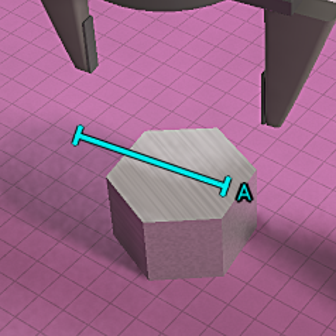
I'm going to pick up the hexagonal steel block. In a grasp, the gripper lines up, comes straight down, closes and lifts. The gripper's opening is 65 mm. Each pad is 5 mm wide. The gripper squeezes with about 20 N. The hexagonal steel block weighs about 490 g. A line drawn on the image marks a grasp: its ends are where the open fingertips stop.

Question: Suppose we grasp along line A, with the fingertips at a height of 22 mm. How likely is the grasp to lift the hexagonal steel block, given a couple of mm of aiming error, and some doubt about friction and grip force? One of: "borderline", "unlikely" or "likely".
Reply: unlikely
